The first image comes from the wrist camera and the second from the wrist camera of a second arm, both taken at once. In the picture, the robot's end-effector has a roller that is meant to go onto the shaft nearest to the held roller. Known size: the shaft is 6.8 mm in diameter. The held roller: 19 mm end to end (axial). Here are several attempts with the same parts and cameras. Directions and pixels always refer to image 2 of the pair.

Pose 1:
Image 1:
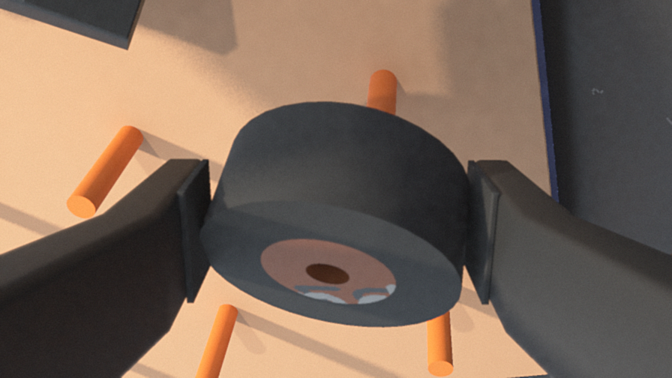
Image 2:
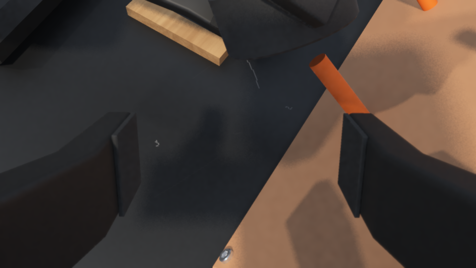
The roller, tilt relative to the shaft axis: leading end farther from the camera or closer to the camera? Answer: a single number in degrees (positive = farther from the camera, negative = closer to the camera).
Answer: -3
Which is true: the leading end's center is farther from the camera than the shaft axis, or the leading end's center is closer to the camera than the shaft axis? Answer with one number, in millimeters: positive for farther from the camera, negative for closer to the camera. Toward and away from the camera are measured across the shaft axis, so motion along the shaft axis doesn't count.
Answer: -5.7
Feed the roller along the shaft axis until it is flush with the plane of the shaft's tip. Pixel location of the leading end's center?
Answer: [318, 67]
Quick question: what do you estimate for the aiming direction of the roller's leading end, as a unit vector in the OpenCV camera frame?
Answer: [0.34, 0.86, 0.38]

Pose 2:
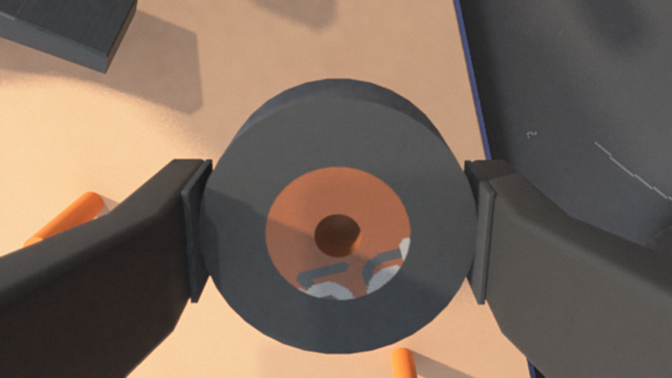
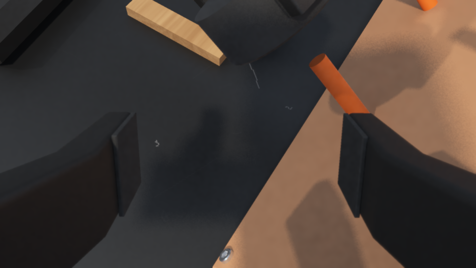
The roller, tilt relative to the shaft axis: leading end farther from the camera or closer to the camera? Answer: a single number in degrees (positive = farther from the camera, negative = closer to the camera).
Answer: 0
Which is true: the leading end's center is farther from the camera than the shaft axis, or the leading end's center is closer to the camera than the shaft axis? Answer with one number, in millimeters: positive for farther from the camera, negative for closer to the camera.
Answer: -0.7
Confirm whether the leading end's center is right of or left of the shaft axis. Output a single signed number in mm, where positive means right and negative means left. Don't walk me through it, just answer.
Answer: -1.2
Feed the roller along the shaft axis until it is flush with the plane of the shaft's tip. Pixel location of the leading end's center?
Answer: [314, 62]
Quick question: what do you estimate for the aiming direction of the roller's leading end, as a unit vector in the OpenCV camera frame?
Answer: [0.63, 0.68, 0.38]

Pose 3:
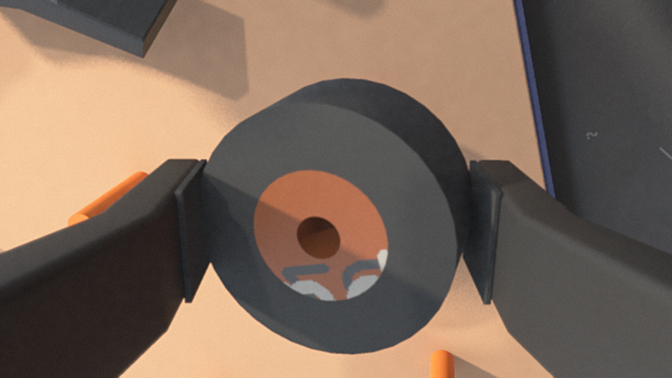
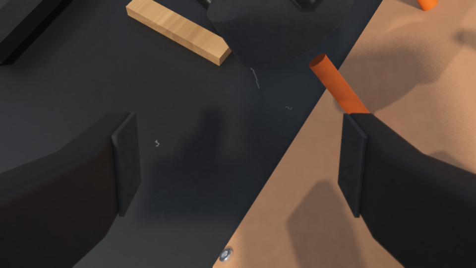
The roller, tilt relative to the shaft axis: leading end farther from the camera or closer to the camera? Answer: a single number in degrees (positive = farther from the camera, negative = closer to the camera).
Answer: 8
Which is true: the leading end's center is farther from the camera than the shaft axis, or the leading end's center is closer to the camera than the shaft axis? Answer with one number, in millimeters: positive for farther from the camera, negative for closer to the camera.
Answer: -0.8
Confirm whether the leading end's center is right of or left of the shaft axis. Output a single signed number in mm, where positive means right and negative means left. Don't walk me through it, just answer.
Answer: 1.0
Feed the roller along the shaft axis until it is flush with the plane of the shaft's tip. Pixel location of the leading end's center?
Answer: [319, 59]
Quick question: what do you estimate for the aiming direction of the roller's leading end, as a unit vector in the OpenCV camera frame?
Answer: [0.54, 0.66, 0.52]
